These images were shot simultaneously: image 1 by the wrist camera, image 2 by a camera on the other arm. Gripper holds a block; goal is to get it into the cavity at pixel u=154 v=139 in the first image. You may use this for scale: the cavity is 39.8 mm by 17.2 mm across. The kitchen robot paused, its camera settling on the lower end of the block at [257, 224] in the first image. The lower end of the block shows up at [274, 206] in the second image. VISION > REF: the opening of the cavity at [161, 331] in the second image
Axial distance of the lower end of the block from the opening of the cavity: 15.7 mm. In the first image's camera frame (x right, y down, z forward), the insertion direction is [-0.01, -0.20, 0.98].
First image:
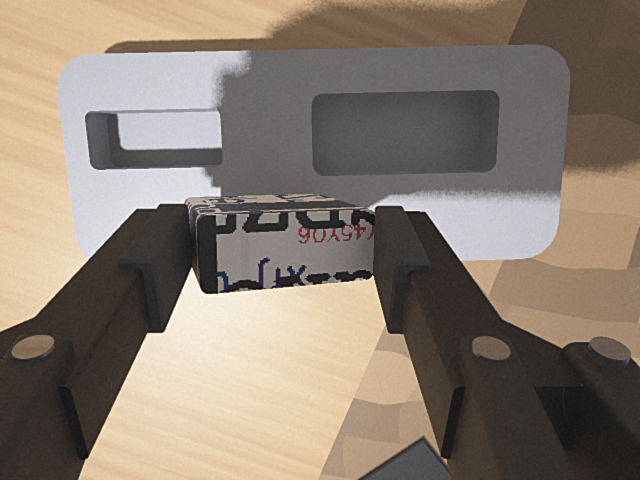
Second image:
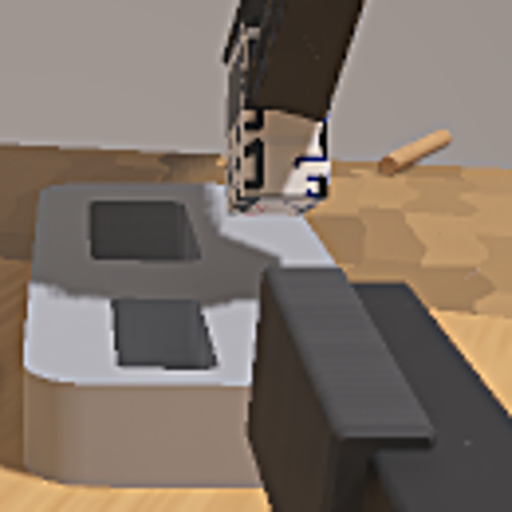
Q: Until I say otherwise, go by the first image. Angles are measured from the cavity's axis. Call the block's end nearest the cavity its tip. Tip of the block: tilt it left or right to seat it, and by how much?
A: Right by 19°

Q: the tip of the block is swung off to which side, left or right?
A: left
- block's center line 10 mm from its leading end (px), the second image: [274, 155]
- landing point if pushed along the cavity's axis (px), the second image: [269, 282]

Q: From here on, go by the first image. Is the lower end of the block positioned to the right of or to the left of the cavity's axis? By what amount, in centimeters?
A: 3.2 cm right
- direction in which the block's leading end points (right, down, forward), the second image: [-0.01, 1.00, 0.01]
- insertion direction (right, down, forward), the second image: [0.00, 0.94, 0.33]
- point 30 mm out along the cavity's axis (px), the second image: [166, 166]

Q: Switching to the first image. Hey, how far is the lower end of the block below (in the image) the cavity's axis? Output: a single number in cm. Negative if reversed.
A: 2.3

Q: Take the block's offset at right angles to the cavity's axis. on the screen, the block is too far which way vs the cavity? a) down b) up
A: a

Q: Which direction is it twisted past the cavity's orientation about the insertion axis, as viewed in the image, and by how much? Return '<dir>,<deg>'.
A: clockwise,2
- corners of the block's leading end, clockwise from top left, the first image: [183, 197], [323, 193], [322, 249], [186, 258]
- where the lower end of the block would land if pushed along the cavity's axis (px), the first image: [262, 215]

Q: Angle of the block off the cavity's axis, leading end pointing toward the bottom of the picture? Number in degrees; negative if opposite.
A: 0
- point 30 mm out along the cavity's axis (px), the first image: [114, 139]
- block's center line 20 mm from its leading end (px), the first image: [276, 238]
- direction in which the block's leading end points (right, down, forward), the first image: [-0.33, -0.19, 0.92]
